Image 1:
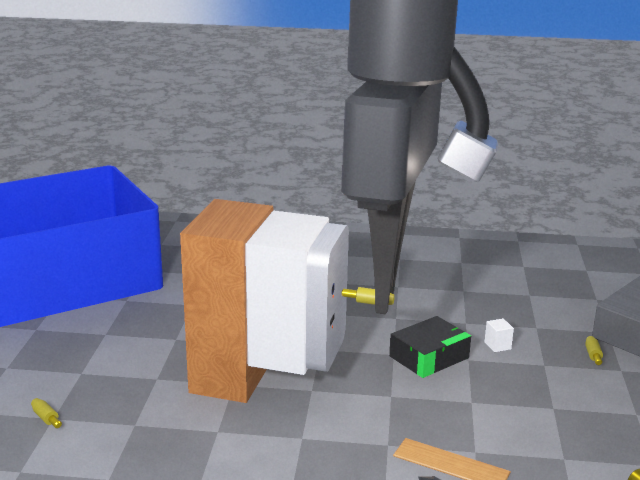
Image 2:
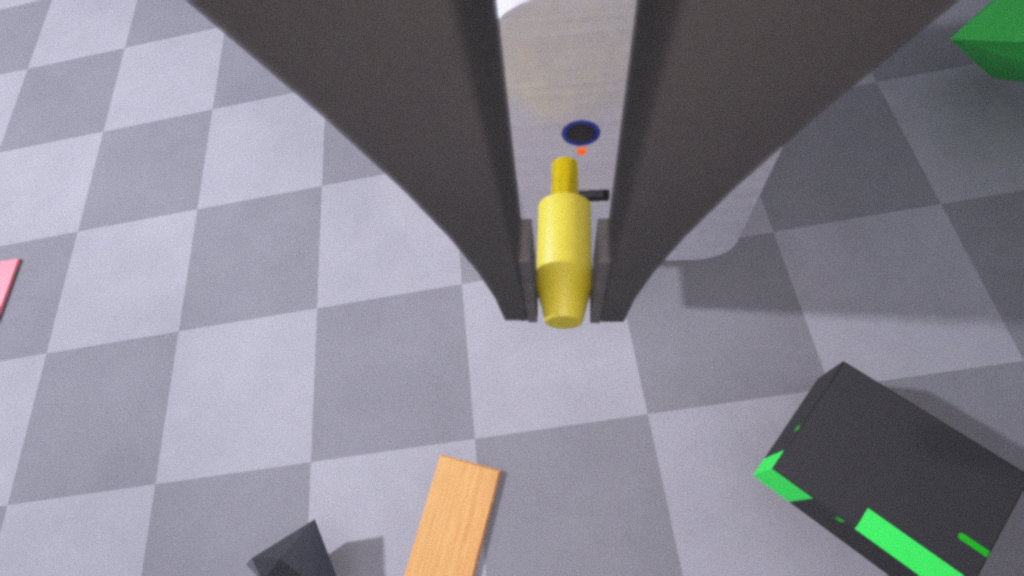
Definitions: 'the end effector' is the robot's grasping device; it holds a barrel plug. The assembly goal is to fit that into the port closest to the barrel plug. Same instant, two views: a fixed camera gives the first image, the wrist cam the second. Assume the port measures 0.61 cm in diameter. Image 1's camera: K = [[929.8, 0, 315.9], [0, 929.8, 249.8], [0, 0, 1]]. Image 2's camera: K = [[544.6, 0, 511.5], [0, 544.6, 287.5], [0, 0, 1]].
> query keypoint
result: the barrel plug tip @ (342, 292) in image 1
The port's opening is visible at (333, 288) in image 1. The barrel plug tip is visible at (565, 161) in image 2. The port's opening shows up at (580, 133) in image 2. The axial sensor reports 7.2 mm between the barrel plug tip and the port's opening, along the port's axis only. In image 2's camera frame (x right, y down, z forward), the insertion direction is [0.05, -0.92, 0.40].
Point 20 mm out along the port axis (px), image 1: (361, 292)
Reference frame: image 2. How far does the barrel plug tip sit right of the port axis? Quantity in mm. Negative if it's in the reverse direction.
-3.3
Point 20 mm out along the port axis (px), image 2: (581, 214)
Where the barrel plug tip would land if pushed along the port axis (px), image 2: (565, 134)
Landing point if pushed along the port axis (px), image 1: (331, 290)
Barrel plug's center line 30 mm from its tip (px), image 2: (563, 294)
